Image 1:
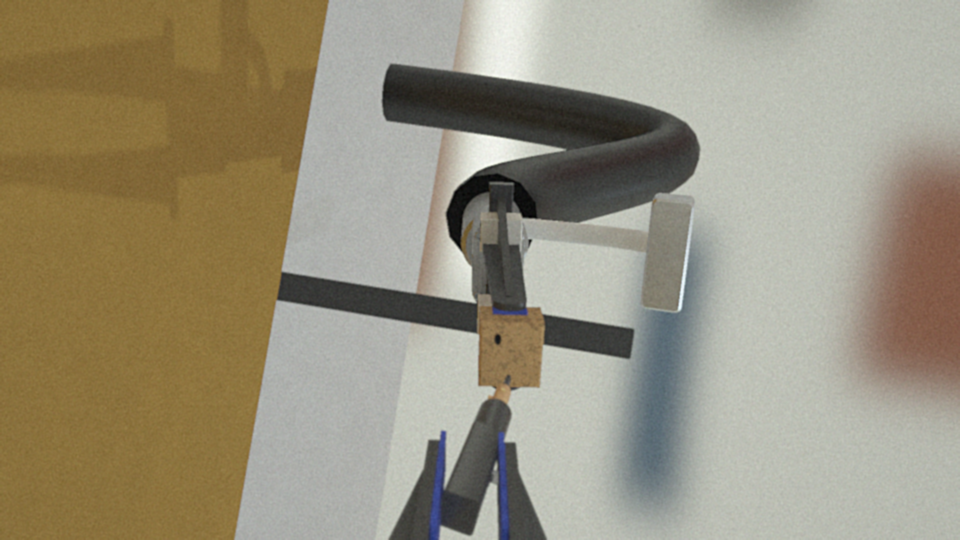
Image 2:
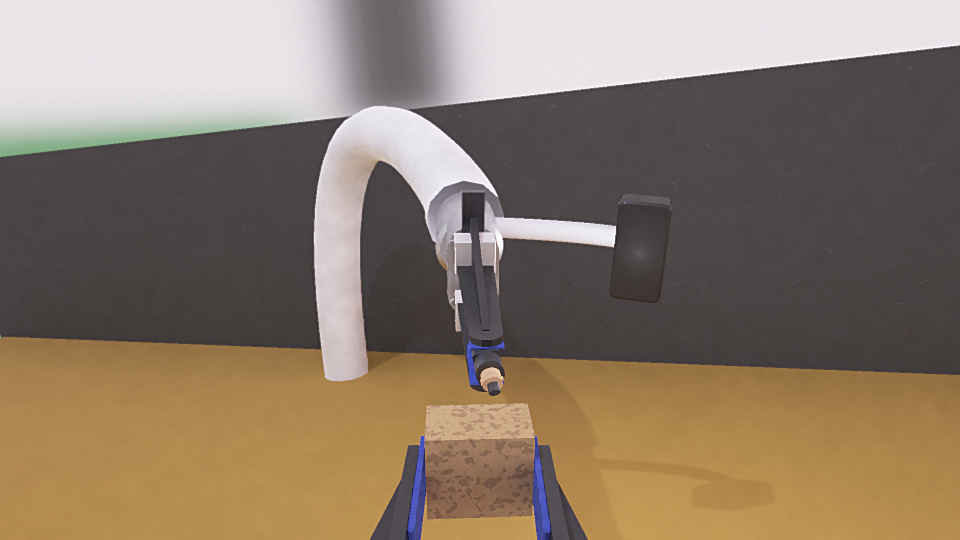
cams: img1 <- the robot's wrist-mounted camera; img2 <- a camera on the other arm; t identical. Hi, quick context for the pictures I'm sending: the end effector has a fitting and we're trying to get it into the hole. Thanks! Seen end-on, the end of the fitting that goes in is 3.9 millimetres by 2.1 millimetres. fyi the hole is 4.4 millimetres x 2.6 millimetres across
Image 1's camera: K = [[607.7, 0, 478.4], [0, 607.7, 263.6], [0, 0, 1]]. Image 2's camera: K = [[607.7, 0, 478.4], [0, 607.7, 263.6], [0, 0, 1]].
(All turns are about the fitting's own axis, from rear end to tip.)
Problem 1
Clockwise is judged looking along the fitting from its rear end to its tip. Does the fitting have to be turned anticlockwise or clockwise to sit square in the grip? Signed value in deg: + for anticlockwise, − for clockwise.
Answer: 11

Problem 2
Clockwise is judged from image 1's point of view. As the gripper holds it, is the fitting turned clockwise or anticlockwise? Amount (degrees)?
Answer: Clockwise, 11 degrees
